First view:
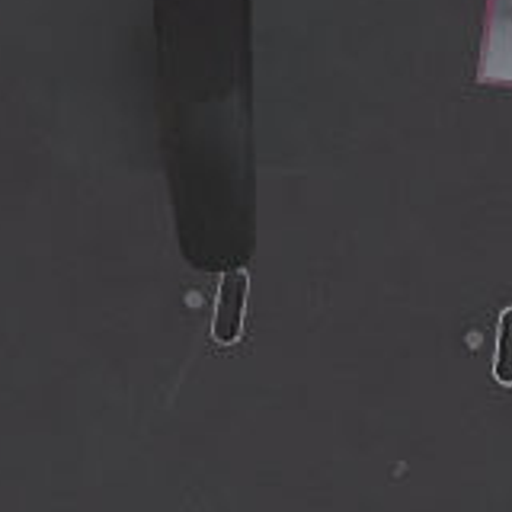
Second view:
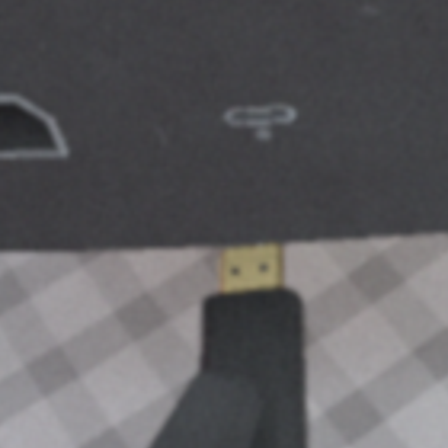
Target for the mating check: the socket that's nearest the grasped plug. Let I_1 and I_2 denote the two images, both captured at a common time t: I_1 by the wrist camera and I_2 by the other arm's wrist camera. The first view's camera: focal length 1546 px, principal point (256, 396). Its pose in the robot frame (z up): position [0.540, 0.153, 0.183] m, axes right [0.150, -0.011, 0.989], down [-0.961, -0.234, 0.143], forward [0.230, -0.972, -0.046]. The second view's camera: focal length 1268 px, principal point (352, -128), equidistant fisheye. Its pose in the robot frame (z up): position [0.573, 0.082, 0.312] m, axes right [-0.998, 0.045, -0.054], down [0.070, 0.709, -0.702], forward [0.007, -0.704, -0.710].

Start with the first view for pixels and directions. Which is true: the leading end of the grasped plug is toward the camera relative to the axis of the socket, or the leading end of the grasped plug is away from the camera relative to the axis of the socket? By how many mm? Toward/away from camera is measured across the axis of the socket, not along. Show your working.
The first view: tip at (220, 235), socket at (230, 305)
The second view: tip at (252, 250), socket at (260, 115)
Let g be the gap along the axis, d the offset away from the first view's camera, and s the offset to the right in the first view
s ≈ -0.3 mm
In the first view it looks 7.1 mm out along the axis: 0.29 g + 0.96 d = 7.1
In the second view it looks 17.1 mm out along the axis: 0.83 g + 0.19 d - 0.52 s = 17.1
Solving: g = 20.1 mm, d = 1.3 mm
=> away, 1.3 mm
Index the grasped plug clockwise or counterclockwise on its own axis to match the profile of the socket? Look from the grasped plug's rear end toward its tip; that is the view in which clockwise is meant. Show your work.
Across its tip, its midline runs from (207, 235) to (232, 234)
Matched to the socket, that would run from (208, 233) to (232, 236)
So it's rolled about 9° counterclockwise
=> clockwise
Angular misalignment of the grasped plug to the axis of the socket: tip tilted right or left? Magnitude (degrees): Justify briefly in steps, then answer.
Tip at (220, 235)
30 mm back along its center line: (208, 110)
If it were straight, that would be at (208, 110)
The difference has a component of 0.0 px left
At about 12.37 px/mm, that's 0.0 / 12.37 = 0.0 mm
Its rear end leans asin(0.0 / 30) = 0° that way
=> 0°
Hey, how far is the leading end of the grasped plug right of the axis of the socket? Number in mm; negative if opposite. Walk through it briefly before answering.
Tip at (220, 235), socket at (230, 305)
Gap along the axis ≈ 20.1 mm
Pushed straight in, it lands at (226, 295)
Its miss has a component of 3.1 px left
Scale that way ≈ 8.91 px/mm
Offset = 3.1 / 8.91 = 0.3 mm
=> -0.3
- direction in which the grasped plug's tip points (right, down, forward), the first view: [0.01, 0.23, 0.97]
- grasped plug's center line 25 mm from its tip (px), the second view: (253, 436)
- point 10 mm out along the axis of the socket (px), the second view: (260, 179)
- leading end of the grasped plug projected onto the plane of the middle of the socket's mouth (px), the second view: (252, 118)
